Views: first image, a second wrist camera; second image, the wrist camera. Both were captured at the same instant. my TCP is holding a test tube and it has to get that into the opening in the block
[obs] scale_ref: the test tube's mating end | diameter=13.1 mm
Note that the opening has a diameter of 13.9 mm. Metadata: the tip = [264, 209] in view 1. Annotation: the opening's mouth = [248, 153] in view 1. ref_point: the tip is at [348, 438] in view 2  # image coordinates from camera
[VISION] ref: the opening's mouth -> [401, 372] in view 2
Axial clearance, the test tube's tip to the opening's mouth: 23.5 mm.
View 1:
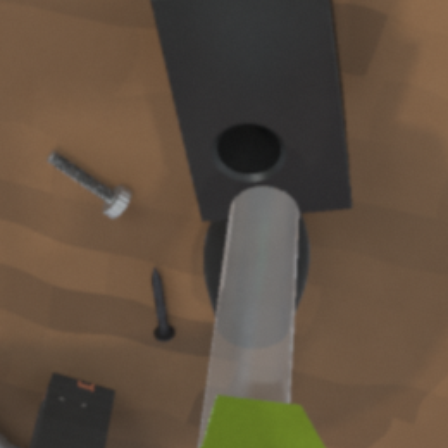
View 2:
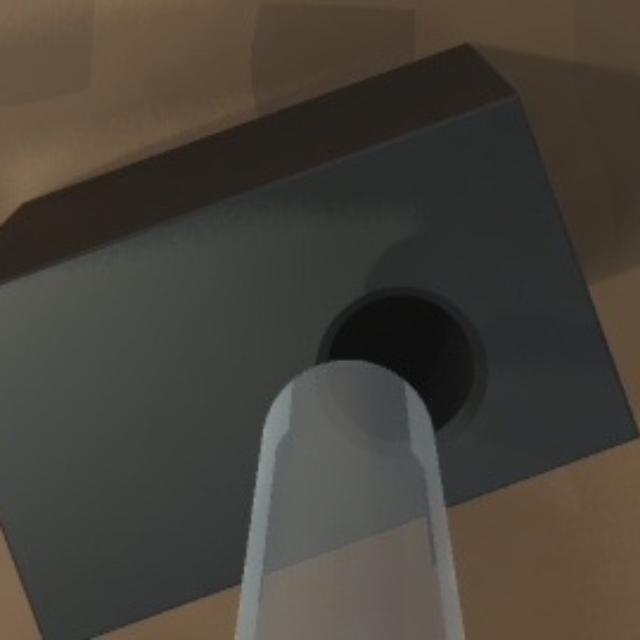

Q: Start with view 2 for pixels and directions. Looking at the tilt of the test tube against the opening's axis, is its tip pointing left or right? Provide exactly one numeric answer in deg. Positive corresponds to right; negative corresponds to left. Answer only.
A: 1.2
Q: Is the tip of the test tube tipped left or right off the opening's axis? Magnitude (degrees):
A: Right, 1.2°
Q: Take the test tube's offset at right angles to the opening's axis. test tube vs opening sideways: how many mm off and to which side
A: 5 mm, left
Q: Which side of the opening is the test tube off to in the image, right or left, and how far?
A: Left, 5 mm
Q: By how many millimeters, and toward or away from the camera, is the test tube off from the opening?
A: 4 mm toward the camera.
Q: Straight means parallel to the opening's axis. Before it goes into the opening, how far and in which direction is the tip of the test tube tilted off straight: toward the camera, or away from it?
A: 1.9° toward the camera
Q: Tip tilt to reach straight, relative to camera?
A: 1.9° away from the camera.
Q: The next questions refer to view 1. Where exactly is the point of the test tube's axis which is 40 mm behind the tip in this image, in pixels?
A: [250, 370]
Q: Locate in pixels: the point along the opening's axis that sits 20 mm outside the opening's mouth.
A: [244, 215]
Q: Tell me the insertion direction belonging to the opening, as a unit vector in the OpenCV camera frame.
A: [0.05, -0.48, 0.88]
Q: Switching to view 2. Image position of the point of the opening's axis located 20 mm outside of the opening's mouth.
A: [416, 457]
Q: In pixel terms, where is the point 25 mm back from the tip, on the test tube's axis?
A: [349, 615]
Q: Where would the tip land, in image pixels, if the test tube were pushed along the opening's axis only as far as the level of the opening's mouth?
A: [343, 341]
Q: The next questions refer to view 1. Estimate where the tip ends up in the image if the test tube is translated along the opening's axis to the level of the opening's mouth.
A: [267, 135]
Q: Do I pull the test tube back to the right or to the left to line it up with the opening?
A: left
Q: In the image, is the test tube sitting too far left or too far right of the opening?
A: Right
